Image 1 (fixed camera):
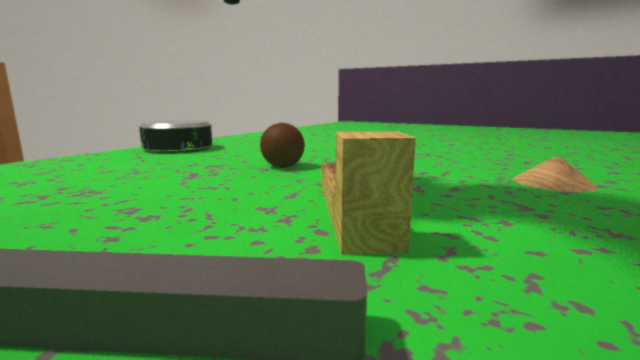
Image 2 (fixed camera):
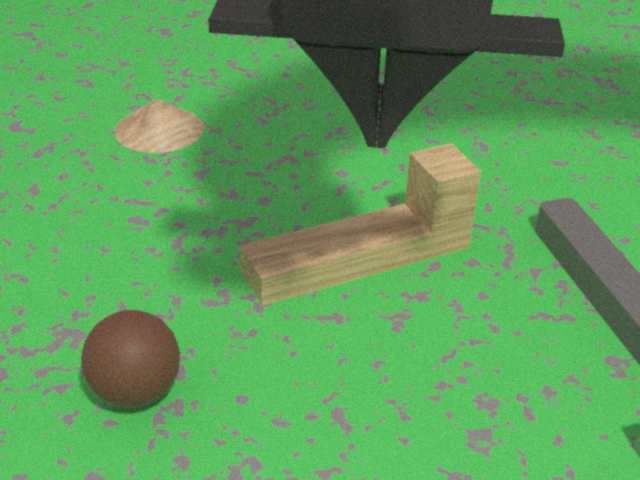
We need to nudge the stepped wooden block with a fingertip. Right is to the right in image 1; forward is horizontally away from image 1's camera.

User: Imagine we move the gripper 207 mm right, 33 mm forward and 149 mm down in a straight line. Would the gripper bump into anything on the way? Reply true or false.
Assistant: true
